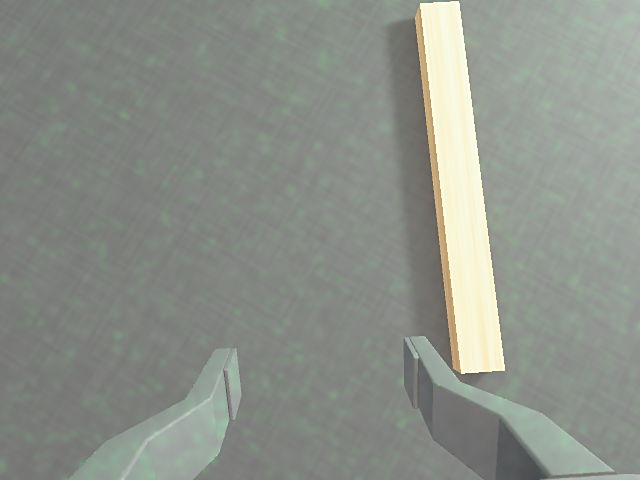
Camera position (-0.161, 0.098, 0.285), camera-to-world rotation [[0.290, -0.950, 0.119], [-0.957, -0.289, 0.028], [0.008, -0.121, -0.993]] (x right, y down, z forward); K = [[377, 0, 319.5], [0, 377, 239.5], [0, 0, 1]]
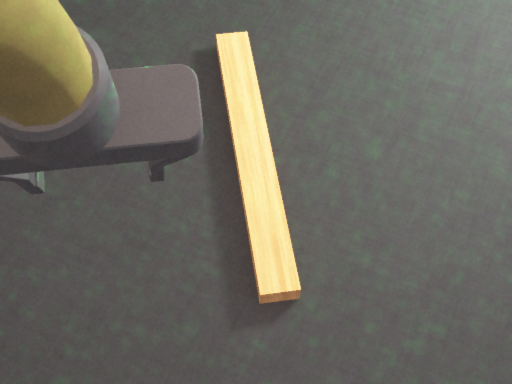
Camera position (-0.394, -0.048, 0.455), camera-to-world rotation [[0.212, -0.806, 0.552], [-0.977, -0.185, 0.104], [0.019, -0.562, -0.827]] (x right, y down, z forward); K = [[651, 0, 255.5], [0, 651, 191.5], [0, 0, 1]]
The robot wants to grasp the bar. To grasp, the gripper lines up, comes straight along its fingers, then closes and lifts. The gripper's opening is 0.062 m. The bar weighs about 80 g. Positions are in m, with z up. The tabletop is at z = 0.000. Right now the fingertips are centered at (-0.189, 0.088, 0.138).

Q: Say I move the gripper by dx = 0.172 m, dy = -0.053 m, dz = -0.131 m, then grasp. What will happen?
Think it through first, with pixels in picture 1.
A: Open fingertips: (409, 132) and (489, 127)
Their height above the table: 0.008 m
Way in: clear.
The fingers overlap it by 0.012 m from their tips.
Width at the pads: 0.030 m
Once gripped, the pads press on it head-on.
Weight: about 80 g
Center of mass: (456, 178)
The pads can hold that.
Answer: It's held firmly, and lifts cleanly.

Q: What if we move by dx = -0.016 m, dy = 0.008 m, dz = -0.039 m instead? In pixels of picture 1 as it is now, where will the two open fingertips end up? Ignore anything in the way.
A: (229, 381) and (360, 373)

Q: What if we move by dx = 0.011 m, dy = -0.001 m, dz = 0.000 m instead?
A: (250, 343) and (413, 333)

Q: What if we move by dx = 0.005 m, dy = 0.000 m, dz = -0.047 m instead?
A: (261, 340) and (385, 333)

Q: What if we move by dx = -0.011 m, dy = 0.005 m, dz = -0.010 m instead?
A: (223, 389) and (378, 379)

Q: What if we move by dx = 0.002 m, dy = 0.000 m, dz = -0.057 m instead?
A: (262, 344) and (379, 336)

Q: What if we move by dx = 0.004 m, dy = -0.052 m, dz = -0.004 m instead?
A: (374, 399) and (535, 389)

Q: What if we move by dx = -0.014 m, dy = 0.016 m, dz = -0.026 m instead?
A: (206, 379) and (346, 370)
